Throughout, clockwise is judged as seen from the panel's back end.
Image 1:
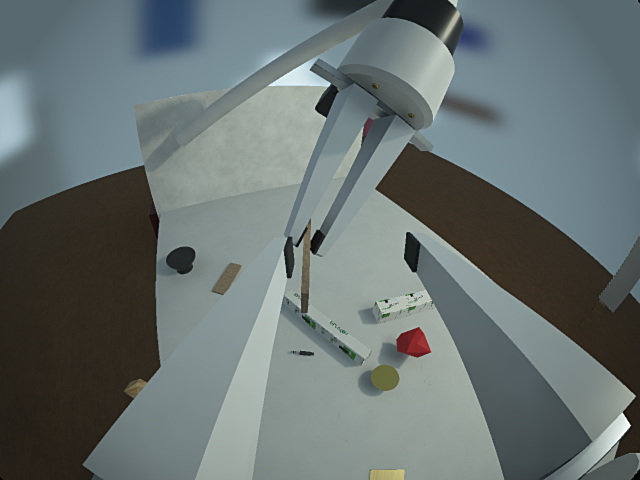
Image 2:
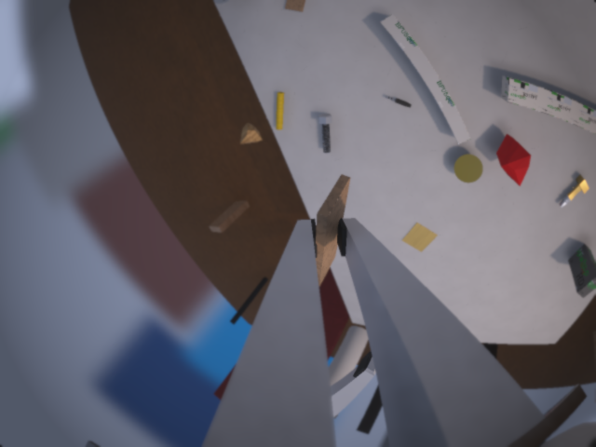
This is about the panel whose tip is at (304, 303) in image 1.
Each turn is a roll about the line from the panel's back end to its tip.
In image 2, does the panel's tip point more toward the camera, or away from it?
Away

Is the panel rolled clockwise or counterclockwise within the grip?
Clockwise
